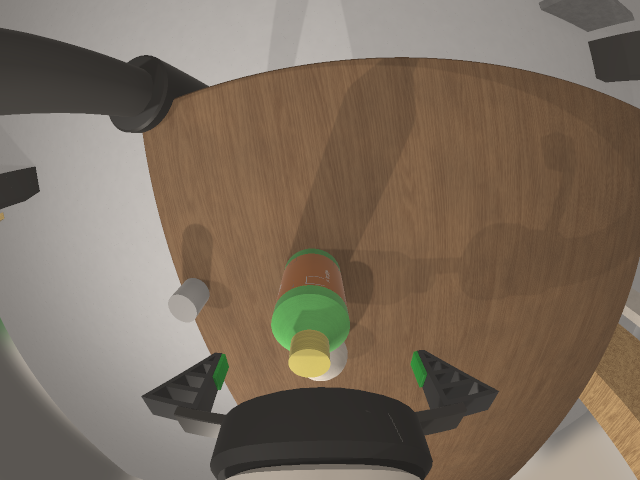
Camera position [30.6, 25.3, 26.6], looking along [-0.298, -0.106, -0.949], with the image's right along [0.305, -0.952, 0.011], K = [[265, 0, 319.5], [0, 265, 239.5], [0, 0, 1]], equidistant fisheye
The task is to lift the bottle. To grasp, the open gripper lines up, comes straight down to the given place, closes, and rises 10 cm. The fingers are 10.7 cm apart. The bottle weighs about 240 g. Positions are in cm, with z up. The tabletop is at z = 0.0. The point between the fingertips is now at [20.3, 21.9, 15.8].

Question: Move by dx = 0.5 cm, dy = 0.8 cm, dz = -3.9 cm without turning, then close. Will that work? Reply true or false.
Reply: false
